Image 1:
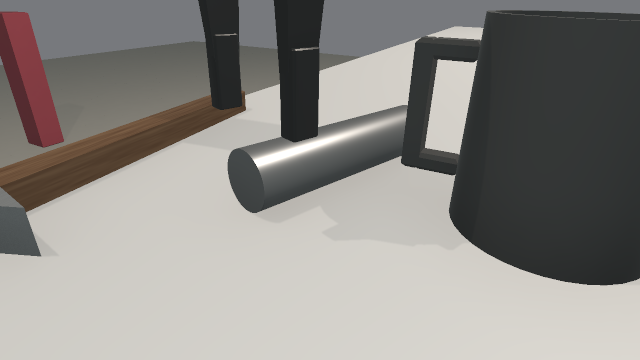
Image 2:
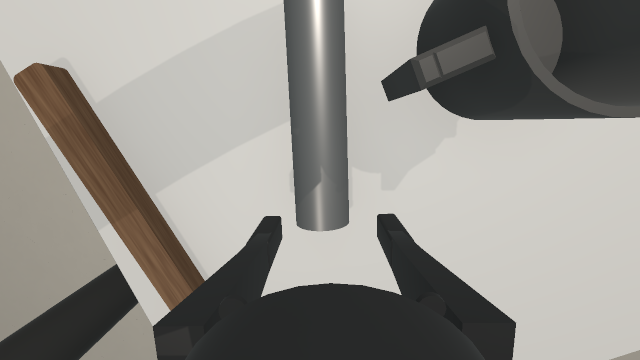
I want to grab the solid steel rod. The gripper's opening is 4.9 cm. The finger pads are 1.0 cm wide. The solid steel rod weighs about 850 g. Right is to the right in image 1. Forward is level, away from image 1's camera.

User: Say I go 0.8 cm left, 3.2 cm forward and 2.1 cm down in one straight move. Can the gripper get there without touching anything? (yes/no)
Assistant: no
